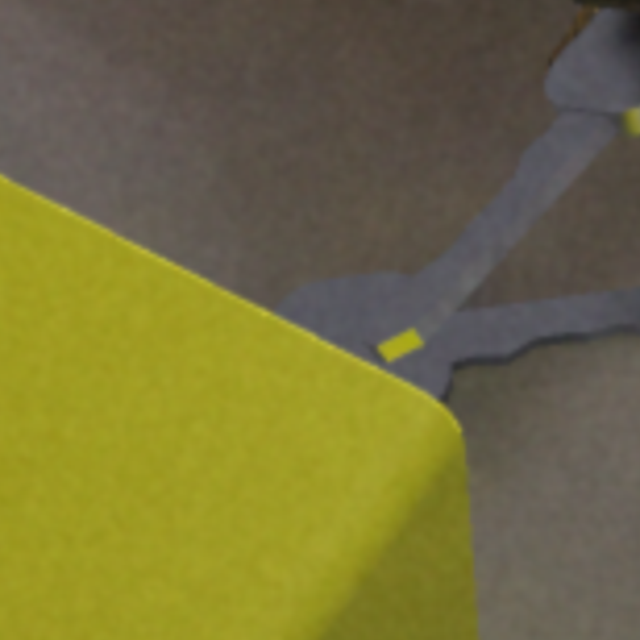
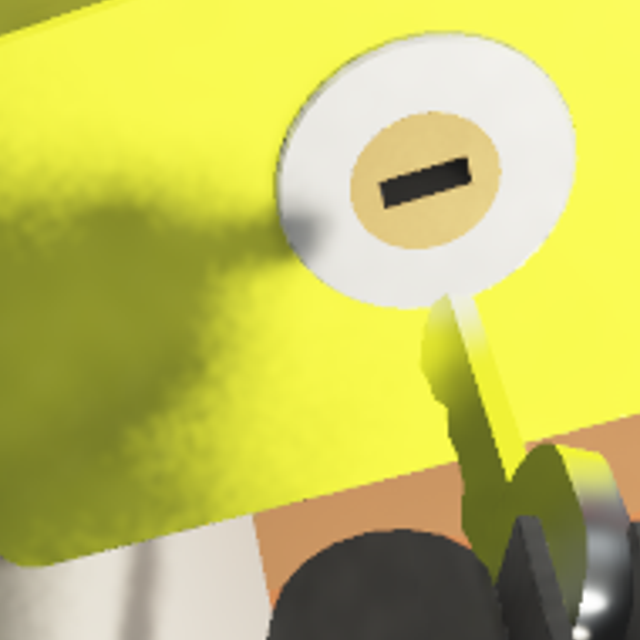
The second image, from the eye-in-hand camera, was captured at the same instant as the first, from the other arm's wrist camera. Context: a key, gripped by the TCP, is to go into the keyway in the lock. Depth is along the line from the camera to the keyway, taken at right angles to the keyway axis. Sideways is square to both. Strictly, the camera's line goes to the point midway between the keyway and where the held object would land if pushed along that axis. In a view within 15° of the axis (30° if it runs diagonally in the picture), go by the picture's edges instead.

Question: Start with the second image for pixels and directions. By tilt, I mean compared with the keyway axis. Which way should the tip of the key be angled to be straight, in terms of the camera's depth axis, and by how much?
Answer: Toward the camera, 7°
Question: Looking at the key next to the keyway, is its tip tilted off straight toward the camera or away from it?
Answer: Its tip is tilted off away from the camera.
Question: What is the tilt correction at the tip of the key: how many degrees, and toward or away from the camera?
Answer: 7° toward the camera
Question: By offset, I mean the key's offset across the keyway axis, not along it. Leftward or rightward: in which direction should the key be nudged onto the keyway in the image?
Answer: Rightward
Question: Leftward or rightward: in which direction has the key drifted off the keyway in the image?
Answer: Leftward
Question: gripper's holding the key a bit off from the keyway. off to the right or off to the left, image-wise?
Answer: to the left
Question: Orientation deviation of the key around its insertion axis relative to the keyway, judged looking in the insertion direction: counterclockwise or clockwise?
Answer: counterclockwise
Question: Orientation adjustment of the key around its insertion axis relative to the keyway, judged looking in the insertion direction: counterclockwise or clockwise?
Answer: clockwise
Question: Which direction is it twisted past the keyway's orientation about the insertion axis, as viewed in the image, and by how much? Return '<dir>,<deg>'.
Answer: counterclockwise,58
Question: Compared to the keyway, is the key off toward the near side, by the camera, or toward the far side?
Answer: Toward the far side, 1 mm.
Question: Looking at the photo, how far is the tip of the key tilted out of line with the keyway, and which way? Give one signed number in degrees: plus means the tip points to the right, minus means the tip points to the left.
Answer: -3°
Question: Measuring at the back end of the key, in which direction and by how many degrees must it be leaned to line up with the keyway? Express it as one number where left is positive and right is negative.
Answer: +3°
